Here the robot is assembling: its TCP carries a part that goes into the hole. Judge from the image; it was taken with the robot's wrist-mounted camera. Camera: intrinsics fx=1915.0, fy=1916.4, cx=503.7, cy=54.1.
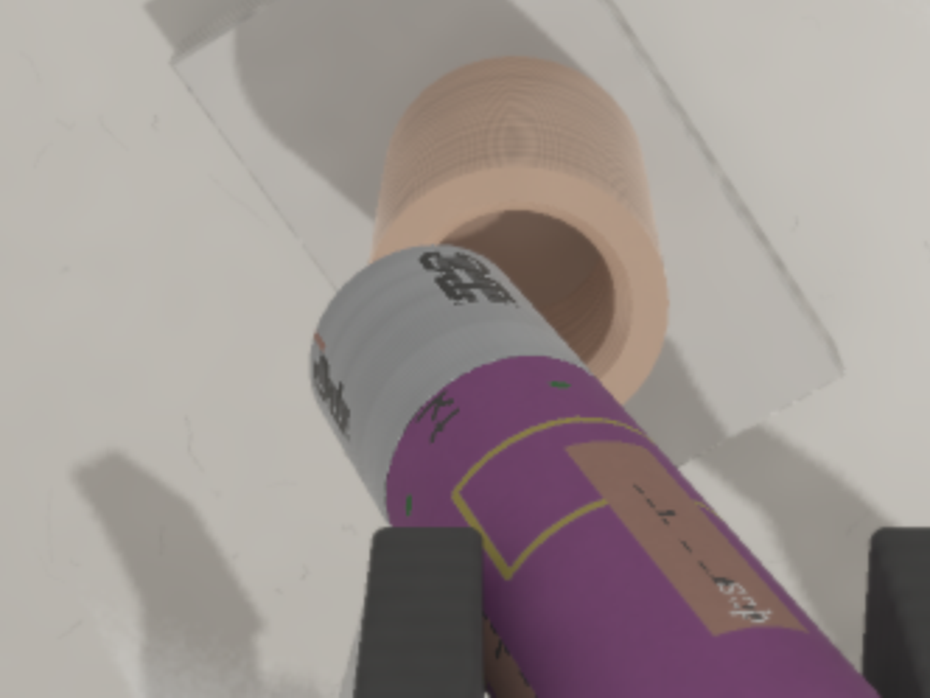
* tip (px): (418, 348)
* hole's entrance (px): (516, 309)
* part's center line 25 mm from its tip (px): (515, 483)
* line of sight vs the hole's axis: 26 degrees
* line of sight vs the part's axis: 32 degrees
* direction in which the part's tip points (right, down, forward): [-0.36, -0.30, 0.89]
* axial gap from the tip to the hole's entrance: 26.7 mm
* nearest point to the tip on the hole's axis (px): (517, 433)
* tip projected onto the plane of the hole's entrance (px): (428, 232)
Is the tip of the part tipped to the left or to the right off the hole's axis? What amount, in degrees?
21 degrees left
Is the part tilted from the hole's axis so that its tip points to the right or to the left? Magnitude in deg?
21 degrees left
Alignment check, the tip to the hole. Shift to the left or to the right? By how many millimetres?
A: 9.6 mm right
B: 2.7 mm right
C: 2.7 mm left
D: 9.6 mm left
A
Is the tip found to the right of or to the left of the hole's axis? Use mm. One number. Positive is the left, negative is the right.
9.6
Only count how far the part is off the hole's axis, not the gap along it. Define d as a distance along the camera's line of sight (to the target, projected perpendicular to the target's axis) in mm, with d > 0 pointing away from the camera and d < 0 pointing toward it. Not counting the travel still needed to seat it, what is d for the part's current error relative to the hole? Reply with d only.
-8.5
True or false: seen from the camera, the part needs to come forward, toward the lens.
False
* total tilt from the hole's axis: 21 degrees
